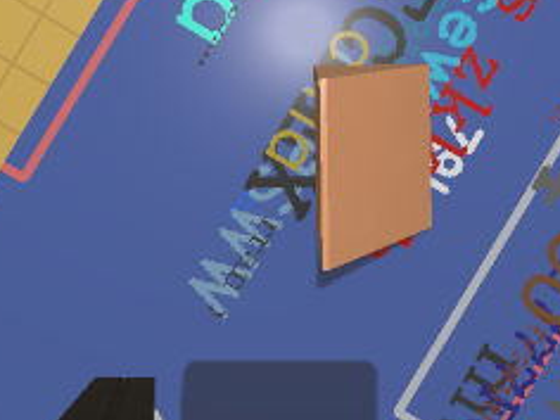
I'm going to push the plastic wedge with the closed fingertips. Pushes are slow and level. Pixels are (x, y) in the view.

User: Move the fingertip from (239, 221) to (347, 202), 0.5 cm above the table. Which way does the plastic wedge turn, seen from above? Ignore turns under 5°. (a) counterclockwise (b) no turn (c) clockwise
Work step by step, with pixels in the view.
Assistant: In the view, it goes mostly right.
The center of mass is at (359, 154). Projected to the push's height, it's at (356, 148).
The push's line passes below the center of mass.
Pushing right, below the center of mass, turns it counterclockwise.
Answer: a
